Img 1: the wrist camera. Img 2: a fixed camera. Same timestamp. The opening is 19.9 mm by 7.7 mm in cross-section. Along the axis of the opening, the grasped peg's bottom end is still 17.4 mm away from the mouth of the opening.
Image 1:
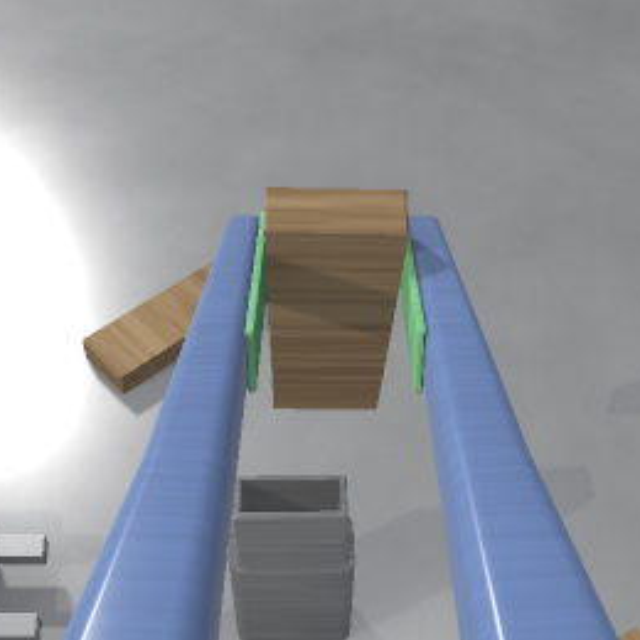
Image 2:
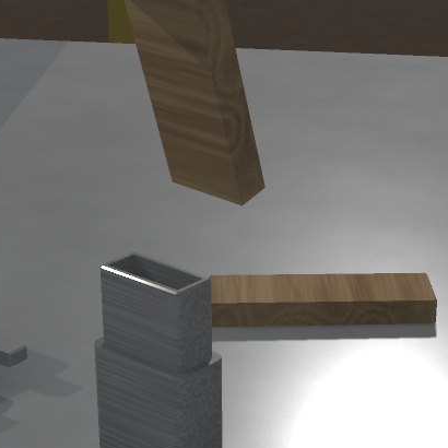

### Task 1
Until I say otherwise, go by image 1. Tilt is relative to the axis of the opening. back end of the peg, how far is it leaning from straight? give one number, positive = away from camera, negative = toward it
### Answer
-17°
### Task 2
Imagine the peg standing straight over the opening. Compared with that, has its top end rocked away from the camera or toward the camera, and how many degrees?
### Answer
Toward the camera, 17 degrees.
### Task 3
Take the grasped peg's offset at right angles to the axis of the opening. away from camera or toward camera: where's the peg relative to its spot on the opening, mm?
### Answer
away from camera, 12 mm
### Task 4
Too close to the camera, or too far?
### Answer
Too far.
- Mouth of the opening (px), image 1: (290, 495)
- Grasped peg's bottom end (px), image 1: (325, 392)
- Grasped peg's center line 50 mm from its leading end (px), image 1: (333, 261)
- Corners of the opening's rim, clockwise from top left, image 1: (240, 480), (339, 479), (341, 510), (239, 511)
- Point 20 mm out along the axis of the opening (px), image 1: (288, 434)
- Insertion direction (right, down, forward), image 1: [-0.01, 0.77, 0.64]
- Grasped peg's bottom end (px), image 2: (218, 186)
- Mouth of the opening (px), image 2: (155, 271)
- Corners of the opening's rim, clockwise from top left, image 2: (107, 264), (133, 254), (203, 278), (177, 290)
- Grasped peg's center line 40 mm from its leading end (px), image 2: (176, 11)
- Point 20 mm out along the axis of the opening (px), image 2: (152, 181)
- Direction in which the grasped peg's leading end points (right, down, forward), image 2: [0.12, 0.77, 0.63]
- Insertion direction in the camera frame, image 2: [-0.05, 0.90, 0.43]
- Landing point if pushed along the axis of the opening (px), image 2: (219, 263)
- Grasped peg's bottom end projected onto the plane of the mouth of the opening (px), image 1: (324, 446)
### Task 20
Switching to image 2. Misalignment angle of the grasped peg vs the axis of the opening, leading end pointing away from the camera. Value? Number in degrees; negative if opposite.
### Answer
13
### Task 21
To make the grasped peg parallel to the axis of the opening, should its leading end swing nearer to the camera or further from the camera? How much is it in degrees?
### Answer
Nearer, 13°
